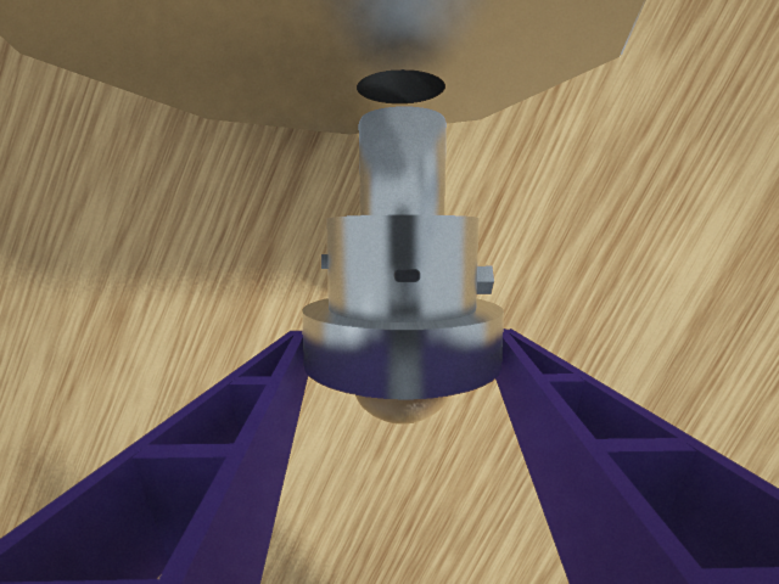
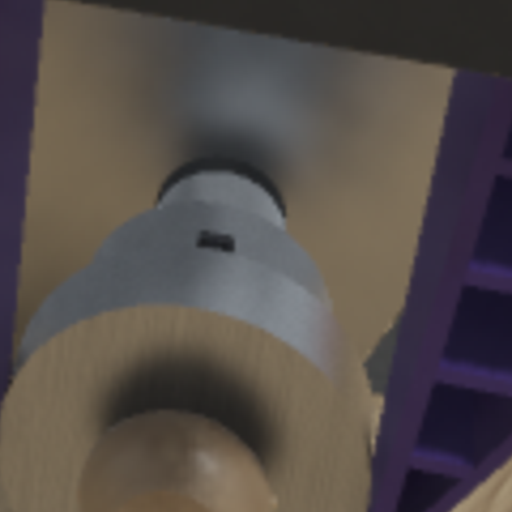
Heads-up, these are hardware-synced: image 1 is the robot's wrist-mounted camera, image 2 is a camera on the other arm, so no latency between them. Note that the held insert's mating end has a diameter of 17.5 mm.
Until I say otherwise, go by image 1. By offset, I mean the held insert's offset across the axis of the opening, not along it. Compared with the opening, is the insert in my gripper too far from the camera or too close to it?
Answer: It's too close to the camera.

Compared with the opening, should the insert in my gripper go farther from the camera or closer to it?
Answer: It should go farther from the camera.
